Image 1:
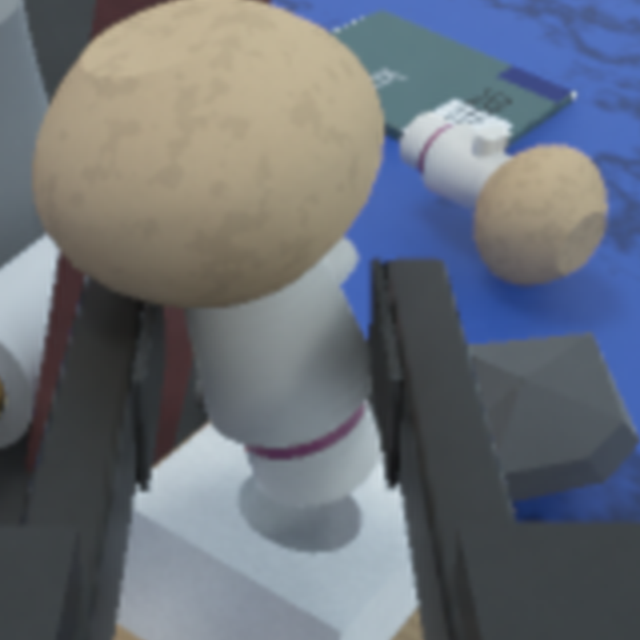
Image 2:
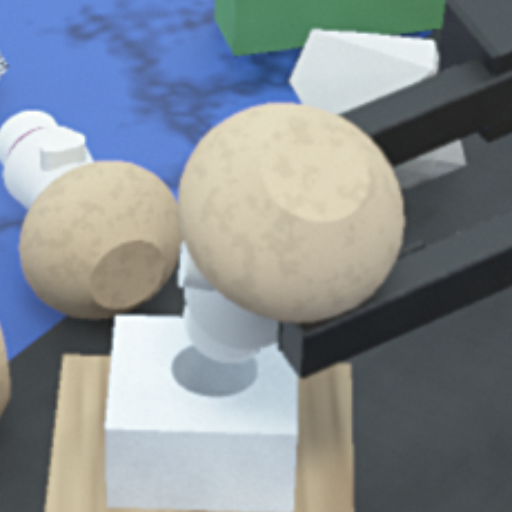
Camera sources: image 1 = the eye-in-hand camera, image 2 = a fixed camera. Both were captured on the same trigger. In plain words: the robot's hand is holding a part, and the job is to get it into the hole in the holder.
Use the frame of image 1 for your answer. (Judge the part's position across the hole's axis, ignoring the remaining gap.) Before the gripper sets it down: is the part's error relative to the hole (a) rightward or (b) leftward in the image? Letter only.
a
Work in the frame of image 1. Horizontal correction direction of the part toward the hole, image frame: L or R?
L
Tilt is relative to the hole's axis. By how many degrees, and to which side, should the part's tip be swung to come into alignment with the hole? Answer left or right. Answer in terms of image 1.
28 degrees, left
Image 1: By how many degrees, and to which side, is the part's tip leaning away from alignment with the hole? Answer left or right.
28 degrees, right
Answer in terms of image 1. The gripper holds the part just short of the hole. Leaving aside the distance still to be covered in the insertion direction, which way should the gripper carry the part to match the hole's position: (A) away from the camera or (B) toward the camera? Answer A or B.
A
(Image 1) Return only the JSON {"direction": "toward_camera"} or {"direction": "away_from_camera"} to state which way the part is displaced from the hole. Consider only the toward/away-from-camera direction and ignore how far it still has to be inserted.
{"direction": "toward_camera"}
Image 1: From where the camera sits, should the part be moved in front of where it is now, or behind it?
behind
